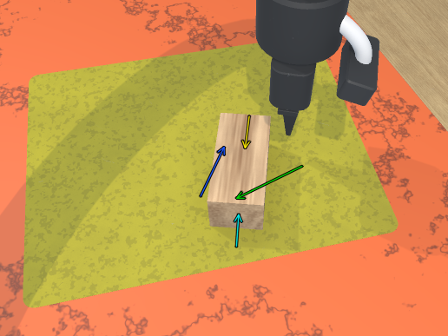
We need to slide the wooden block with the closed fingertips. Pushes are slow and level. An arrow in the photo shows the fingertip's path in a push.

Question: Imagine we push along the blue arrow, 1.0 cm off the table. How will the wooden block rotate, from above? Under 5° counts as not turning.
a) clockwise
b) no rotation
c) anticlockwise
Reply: a
